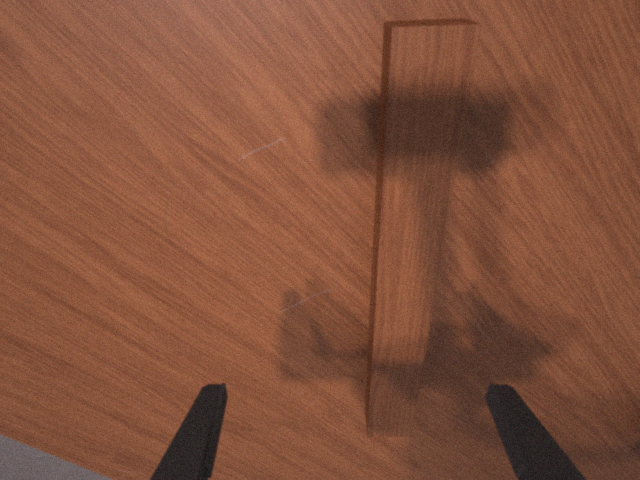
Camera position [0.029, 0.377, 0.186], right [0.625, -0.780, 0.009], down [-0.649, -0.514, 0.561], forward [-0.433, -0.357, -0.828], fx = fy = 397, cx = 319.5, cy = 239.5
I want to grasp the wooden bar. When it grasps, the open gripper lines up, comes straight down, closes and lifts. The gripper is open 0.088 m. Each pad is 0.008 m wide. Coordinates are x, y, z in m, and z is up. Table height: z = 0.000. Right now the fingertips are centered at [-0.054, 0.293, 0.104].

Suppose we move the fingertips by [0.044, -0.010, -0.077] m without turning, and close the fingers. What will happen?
The fingers miss it, and close on air.
